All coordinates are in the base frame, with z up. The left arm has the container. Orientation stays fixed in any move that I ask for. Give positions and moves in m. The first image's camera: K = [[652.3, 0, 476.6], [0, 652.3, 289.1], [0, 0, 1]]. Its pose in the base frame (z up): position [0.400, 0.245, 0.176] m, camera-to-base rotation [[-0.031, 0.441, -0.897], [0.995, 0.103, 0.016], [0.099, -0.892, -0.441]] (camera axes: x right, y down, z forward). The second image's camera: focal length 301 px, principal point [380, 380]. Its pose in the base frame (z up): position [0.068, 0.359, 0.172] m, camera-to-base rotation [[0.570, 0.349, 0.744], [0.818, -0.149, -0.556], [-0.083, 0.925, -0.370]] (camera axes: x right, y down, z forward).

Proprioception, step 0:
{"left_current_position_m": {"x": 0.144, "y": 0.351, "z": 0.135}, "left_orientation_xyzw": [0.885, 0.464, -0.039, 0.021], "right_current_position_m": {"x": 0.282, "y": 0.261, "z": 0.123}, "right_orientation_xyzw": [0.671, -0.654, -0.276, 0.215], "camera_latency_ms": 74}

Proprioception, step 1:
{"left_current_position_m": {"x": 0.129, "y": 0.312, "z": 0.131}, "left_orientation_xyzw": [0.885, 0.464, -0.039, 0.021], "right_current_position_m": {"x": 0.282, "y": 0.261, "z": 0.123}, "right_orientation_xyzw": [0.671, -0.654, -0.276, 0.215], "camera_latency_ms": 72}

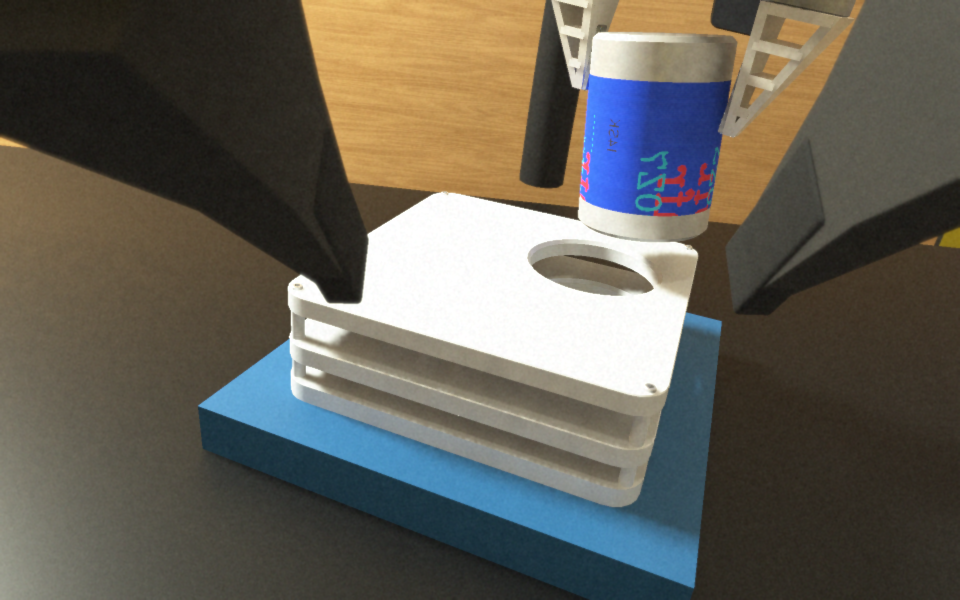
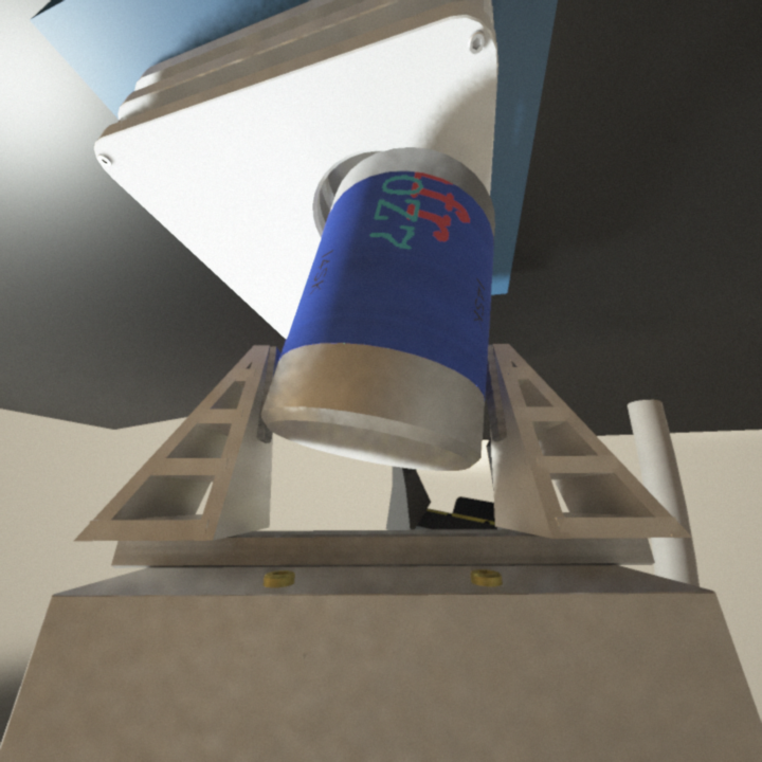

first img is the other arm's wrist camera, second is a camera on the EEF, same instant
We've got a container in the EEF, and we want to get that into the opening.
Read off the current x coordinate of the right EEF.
0.282 m
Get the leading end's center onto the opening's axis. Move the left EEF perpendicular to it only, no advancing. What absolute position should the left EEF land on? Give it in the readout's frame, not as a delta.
{"x": 0.135, "y": 0.294, "z": 0.131}
